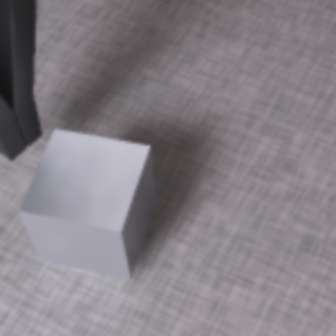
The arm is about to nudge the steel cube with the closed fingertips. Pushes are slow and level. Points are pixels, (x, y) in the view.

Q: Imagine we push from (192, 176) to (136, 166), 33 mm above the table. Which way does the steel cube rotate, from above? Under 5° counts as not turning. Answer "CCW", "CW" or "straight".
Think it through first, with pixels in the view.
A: In the view, it goes mostly left.
The center of mass is at (93, 205). Projected to the push's height, it's at (89, 192).
The push's line passes above the center of mass.
Pushing left, above the center of mass, turns it counterclockwise.
Answer: CCW
